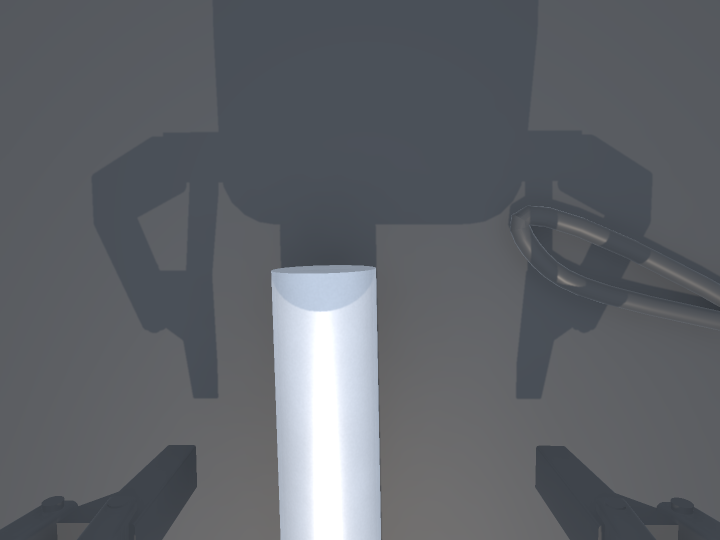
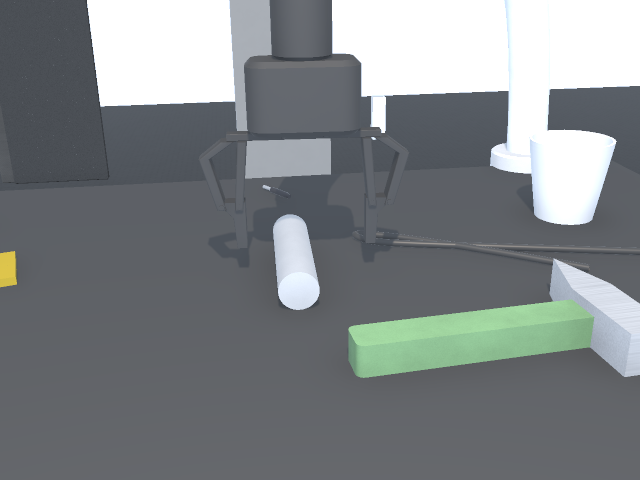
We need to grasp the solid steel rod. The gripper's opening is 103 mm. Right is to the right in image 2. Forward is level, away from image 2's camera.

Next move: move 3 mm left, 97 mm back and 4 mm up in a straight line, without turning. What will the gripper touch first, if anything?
Nothing
